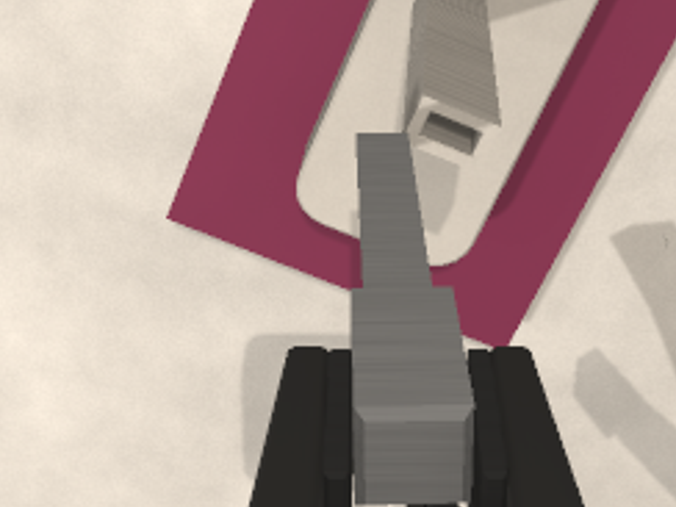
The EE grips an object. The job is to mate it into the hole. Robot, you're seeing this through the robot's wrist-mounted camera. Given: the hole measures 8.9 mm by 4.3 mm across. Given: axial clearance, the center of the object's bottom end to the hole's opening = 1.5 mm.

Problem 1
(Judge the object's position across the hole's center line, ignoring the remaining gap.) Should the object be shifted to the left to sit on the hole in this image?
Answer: No

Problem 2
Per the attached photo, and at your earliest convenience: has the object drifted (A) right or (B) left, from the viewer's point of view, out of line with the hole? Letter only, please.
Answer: B

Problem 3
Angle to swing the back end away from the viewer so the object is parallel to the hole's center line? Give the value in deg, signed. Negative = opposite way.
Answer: +1

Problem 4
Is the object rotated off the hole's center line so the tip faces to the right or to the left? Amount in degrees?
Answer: left, 5°

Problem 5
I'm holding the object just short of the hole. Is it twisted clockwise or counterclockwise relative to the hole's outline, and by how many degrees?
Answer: Counterclockwise, 23 degrees.

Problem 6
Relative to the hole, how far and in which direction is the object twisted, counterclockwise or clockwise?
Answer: It's twisted 23° counterclockwise.
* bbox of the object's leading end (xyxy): [356, 132, 408, 152]
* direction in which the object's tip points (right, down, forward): [-0.03, -0.31, 0.95]
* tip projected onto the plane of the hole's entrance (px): (382, 138)
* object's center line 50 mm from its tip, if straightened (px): (359, 332)
